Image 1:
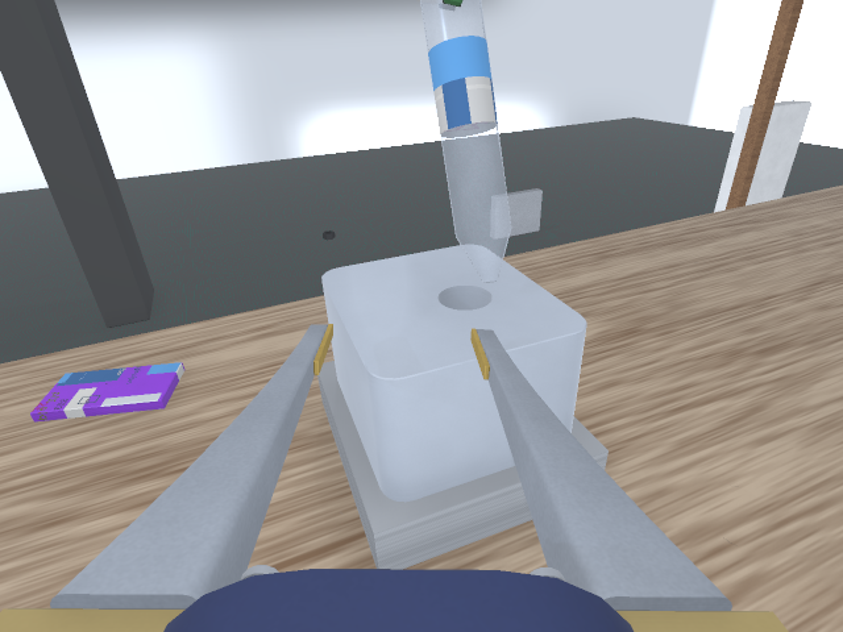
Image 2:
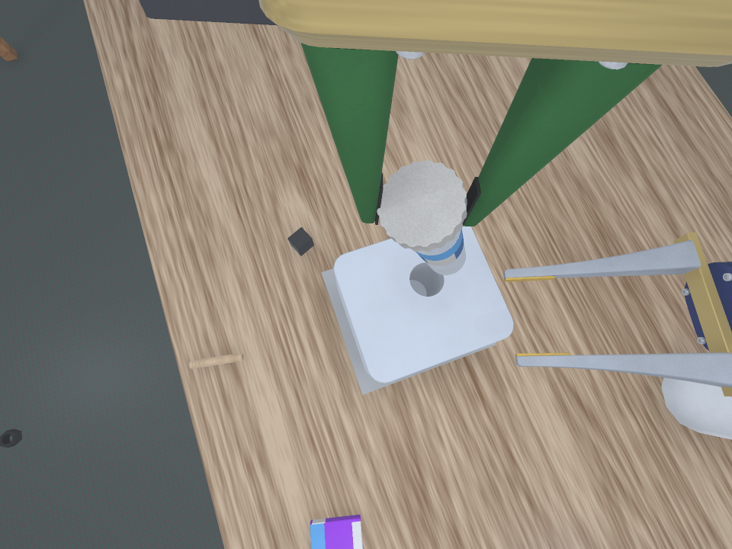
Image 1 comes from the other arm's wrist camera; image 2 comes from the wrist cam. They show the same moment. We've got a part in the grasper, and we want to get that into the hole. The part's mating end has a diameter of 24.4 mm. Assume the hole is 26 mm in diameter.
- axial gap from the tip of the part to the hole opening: 13.8 mm
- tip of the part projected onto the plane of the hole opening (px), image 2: (443, 266)
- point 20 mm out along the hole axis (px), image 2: (433, 272)
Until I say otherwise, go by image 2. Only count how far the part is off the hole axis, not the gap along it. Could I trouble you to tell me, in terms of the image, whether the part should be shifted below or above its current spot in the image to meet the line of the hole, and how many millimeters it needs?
Below, 9.9 mm
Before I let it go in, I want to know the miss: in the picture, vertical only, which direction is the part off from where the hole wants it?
Up
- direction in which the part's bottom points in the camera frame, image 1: [0.16, 0.98, 0.15]
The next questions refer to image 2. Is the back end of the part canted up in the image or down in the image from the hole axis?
down
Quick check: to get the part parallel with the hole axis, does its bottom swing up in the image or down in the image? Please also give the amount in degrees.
down, 6 degrees
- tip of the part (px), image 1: (490, 282)
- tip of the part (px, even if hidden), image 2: (448, 261)
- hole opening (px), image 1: (465, 297)
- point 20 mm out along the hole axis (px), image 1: (465, 258)
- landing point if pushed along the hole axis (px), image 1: (489, 309)
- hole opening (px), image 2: (426, 279)
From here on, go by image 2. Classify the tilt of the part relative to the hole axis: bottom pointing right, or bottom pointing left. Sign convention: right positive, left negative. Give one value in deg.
21
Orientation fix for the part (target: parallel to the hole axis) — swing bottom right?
no
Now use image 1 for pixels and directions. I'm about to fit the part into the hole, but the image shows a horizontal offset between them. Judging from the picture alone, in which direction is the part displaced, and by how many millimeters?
Right, 11.6 mm.
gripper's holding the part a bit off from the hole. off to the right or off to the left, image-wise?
to the right
